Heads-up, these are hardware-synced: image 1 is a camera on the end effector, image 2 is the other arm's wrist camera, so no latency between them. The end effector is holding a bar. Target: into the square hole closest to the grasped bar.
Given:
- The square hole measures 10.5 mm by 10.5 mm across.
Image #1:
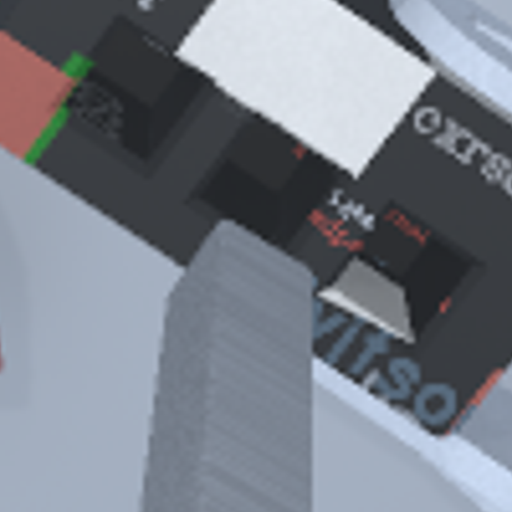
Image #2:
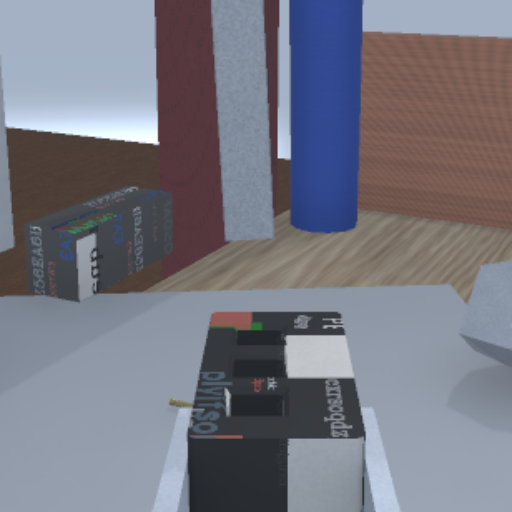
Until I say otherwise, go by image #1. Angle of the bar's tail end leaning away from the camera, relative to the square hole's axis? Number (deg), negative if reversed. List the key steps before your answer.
If it were straight, the bar would be seen about 21° from end-on
It's seen about 23° from end-on
Its tail end leans 23 - 21 = 2° away from the camera, so its leading end points towards the camera
So: 2
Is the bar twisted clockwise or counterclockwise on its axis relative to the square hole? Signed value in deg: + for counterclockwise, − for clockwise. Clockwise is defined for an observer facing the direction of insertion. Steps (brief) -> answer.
Across its leading end, its midline runs from [193, 258] to [285, 314]
Matched to the square hole, that would run from [194, 256] to [283, 316]
So it's rolled about 3° counterclockwise
So: 3
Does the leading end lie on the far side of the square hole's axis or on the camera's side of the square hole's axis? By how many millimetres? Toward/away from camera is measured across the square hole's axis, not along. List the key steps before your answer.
Image #1: leading end at [239, 286], square hole at [269, 189]
Image #2: leading end at [249, 233], square hole at [257, 364]
Let g be the gap along the axis, d the offset away from image #1's camera, and s the offset to the right in image #1
s ≈ -3.3 mm
In image #1 it looks 8.6 mm out along the axis: 0.33 g + 0.94 d + 0.02 s = 8.6
In image #2 it looks 26.7 mm out along the axis: 0.91 g - 0.24 d - 0.32 s = 26.7
Solving: g = 28.0 mm, d = -0.6 mm
So: camera's side, 0.6 mm
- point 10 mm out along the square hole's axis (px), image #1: [271, 223]
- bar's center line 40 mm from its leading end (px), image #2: [238, 37]
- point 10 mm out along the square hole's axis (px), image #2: [257, 319]
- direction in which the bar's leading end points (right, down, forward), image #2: [0.05, 0.97, 0.22]
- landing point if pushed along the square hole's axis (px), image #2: [250, 359]
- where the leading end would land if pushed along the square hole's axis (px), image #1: [237, 186]
